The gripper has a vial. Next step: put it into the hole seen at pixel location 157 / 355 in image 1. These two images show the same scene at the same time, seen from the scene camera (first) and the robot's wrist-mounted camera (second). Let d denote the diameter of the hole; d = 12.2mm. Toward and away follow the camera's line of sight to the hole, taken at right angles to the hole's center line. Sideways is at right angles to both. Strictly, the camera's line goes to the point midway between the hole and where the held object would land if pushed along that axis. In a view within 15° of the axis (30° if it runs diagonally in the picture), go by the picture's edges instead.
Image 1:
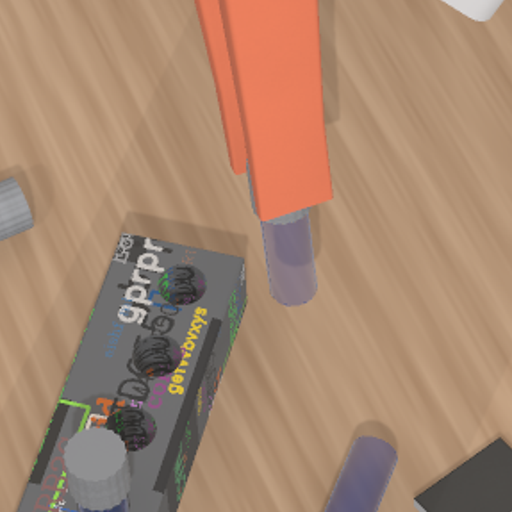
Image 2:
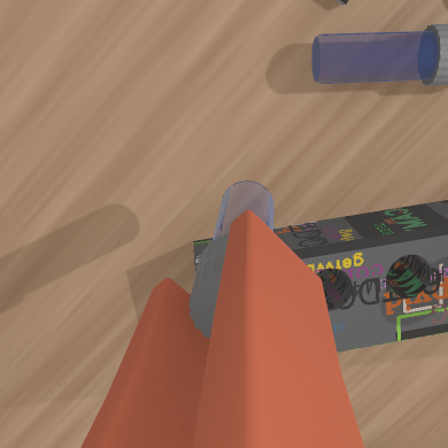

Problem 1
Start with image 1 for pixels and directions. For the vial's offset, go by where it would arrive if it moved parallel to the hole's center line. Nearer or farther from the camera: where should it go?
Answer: nearer
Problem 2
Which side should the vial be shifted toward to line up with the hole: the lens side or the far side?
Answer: the lens side
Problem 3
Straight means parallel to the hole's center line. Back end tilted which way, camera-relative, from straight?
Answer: Away from the camera.
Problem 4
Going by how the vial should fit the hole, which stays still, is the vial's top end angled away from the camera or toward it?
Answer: The top end is angled 12 degrees away from the camera.
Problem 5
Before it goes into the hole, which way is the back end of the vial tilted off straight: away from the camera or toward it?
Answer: The back end is tilted 12° away from the camera.
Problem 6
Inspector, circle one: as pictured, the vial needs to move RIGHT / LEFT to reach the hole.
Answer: Left
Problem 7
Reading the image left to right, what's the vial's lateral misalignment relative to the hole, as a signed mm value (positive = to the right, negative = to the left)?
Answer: +34.1 mm
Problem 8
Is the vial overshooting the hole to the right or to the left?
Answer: right
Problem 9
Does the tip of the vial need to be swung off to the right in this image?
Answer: No.
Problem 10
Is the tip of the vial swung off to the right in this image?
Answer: Yes.
